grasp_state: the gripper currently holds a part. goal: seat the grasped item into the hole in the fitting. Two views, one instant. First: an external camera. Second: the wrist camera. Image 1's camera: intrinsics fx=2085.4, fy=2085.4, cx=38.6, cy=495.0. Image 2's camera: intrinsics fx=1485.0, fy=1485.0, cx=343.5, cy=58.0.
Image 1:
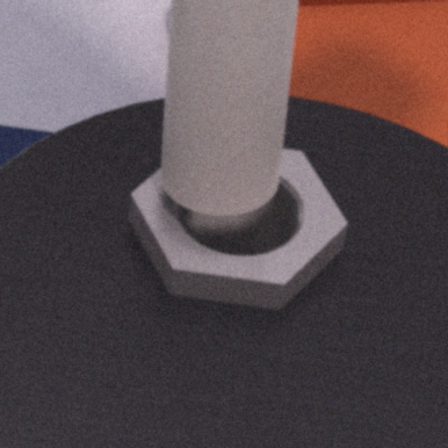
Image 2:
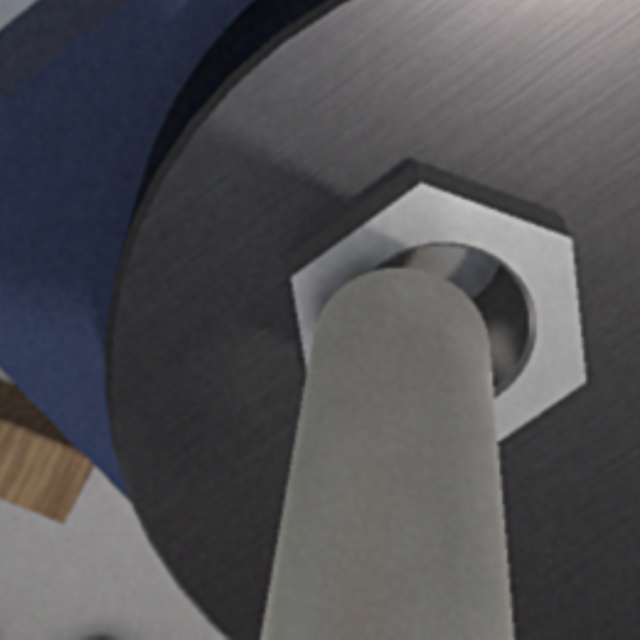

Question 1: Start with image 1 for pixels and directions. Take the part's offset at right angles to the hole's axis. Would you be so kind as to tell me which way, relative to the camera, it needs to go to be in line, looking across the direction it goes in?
Toward the camera
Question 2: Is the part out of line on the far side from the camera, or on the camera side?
On the far side from the camera, 3.2 mm.
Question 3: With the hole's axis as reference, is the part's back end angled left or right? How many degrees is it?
2° left
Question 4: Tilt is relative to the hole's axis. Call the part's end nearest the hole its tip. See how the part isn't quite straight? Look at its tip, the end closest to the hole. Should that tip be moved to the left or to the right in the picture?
Left
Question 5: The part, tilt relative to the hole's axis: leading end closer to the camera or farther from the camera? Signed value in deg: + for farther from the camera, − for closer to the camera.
-5
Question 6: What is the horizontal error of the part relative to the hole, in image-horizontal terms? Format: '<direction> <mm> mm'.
left 4.4 mm
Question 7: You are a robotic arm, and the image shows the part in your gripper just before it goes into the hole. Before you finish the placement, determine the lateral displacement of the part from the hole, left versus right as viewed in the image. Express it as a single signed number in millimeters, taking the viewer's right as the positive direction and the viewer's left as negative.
-4.4 mm
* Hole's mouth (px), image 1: x=239, y=208
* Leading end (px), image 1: x=219, y=177
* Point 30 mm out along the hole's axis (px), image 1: x=256, y=88
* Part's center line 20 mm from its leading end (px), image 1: x=226, y=91
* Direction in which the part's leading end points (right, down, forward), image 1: [0.00, 0.67, 0.74]
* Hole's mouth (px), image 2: x=440, y=330
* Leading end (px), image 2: x=400, y=349
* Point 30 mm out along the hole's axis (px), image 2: x=465, y=461
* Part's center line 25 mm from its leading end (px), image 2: x=396, y=452
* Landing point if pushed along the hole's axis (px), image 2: x=398, y=333
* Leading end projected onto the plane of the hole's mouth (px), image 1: x=217, y=193
